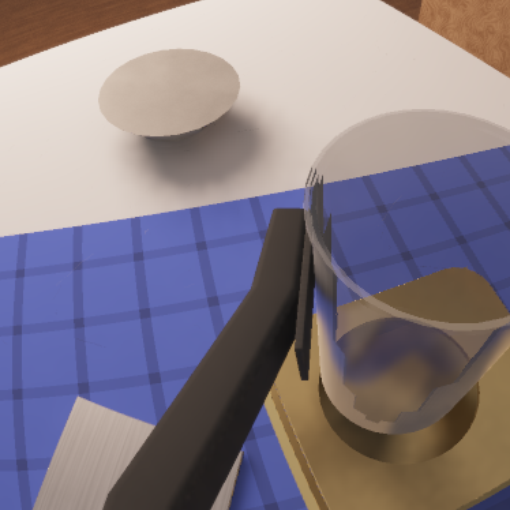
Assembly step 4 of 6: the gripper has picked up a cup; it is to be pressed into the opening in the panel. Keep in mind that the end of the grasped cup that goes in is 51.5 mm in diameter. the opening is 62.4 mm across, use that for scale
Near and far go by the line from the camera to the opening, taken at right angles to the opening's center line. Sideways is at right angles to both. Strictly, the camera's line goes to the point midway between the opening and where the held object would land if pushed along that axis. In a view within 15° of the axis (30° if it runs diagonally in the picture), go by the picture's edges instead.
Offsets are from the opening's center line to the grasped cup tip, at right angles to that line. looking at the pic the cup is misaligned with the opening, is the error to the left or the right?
to the left
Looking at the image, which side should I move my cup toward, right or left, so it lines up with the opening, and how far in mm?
Right, 6.1 mm
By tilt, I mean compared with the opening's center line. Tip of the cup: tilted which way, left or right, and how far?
1.9° to the right
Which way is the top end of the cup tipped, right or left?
It's tipped left.
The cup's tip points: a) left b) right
b
